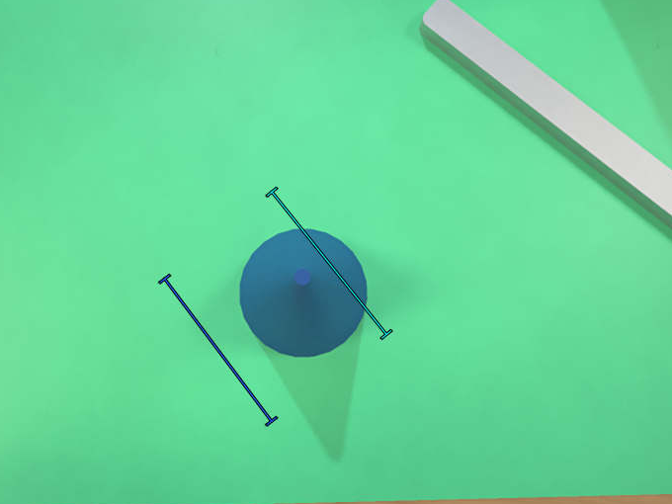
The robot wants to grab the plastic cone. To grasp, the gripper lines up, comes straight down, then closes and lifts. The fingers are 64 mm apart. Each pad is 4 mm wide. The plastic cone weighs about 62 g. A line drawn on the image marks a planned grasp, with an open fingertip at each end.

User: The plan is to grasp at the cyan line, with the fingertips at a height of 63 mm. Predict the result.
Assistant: The fingers miss it, and close on air.
